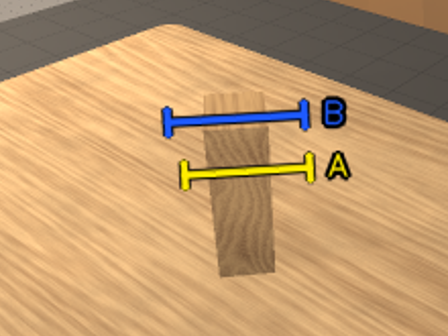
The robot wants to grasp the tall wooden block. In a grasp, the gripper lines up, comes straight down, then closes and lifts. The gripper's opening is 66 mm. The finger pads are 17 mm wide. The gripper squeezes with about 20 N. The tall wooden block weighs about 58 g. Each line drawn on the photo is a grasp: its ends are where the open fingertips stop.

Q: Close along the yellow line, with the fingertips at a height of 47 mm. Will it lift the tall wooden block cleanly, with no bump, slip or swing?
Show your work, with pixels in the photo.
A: Open fingertips: [184, 175] and [309, 167]
Way in: clear.
The fingers overlap it by 43 mm from their tips.
Width at the pads: 29 mm
Once gripped, the pads press on it head-on.
Weight: about 58 g
Center of mass: [240, 186], 14 mm horizontally from the middle of where it's gripped
The pads can hold that.
Answer: Yes
